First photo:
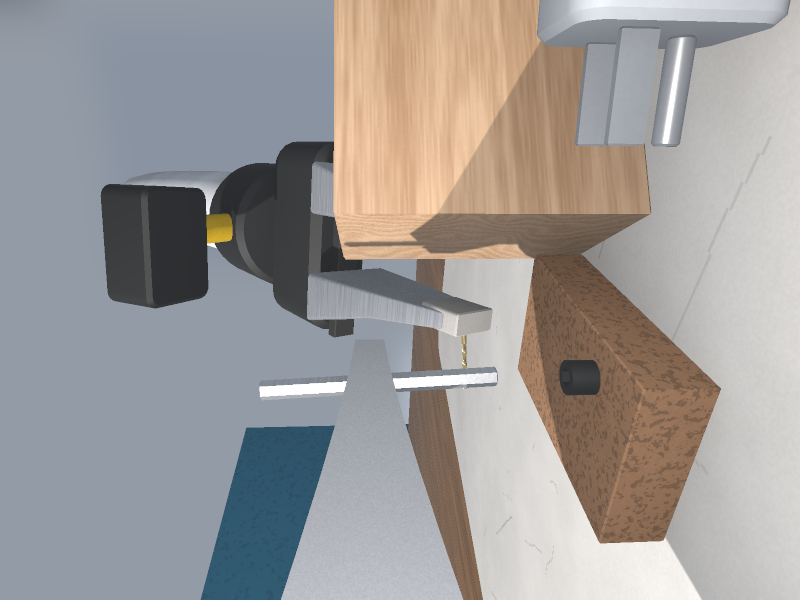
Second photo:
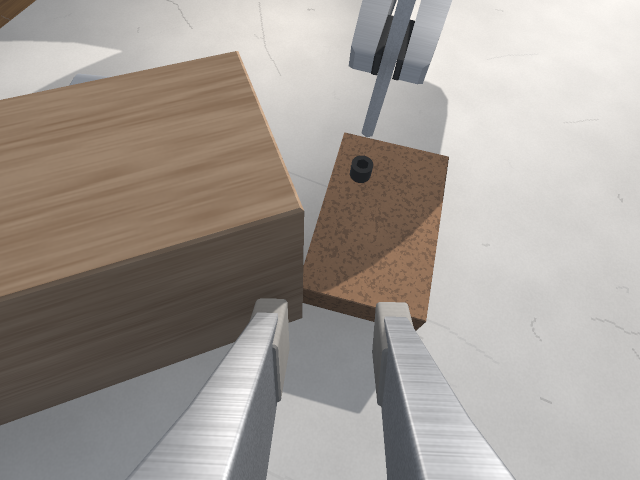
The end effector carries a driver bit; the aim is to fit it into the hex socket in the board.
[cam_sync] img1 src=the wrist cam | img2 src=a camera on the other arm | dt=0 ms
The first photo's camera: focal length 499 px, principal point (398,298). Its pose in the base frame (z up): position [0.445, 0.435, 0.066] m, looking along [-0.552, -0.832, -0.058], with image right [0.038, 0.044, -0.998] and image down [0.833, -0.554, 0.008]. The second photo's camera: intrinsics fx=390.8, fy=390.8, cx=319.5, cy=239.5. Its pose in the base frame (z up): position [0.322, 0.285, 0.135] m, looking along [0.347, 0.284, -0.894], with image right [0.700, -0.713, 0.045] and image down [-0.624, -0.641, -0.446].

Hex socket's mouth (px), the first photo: (565,377)
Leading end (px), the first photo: (496,376)
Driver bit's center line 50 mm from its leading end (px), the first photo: (272,389)
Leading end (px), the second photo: (367,132)
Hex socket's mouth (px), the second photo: (362,164)
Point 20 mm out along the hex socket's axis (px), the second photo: (371,124)
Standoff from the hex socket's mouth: 16.1 mm
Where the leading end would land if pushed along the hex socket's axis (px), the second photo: (360,163)
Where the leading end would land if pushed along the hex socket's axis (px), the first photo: (566,375)

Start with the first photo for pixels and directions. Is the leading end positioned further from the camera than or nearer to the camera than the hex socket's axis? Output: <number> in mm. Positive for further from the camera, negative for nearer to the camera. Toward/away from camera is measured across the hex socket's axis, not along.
-0.4

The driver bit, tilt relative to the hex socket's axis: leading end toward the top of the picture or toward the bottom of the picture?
Up

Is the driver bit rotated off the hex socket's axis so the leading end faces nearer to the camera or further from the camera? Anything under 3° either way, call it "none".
none

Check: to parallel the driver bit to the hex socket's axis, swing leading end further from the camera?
Yes

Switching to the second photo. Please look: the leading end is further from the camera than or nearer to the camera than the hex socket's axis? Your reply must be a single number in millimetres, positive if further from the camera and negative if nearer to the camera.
0.0
